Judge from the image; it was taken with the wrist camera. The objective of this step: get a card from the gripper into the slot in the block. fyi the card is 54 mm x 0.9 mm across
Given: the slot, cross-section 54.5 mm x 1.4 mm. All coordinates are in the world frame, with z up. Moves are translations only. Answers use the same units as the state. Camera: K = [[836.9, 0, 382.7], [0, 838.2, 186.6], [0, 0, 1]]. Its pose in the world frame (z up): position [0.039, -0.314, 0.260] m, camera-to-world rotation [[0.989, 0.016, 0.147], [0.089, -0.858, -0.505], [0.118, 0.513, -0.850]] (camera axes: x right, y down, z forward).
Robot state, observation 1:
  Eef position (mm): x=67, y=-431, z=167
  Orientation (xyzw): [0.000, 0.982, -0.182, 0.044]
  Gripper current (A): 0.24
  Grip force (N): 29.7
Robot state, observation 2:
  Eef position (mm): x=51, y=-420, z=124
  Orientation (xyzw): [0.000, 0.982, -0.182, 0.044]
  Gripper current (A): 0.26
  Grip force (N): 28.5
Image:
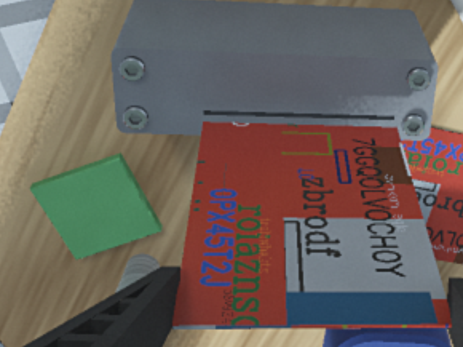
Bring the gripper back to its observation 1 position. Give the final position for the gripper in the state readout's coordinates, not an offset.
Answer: x=67, y=-431, z=167

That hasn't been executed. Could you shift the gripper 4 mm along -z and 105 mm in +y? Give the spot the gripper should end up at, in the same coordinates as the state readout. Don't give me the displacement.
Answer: x=51, y=-315, z=120

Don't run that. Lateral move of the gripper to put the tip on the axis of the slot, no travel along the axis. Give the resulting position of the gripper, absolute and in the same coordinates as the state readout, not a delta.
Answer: x=51, y=-420, z=124
